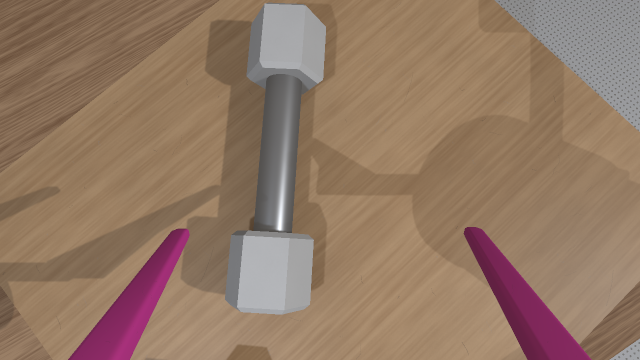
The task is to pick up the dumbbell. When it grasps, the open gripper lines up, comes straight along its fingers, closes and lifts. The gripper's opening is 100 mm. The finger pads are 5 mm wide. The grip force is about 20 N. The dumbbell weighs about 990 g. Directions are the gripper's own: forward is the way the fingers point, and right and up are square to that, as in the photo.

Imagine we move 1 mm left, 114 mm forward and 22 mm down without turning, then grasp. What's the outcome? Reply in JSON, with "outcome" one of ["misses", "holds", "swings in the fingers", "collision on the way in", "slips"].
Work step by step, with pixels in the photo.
Open fingertips: (249, 151) and (399, 149)
Their height above the table: 16 mm
Way in: clear.
The fingers overlap it by 26 mm from their tips.
Width at the pads: 24 mm
Once gripped, the pads press on it head-on.
Weight: about 990 g
Center of mass: (278, 154)
The pads can hold that.
Answer: {"outcome": "holds"}

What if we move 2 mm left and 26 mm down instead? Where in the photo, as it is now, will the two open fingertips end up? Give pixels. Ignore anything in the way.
(196, 283) and (446, 282)

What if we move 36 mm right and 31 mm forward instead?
(294, 187) and (524, 186)
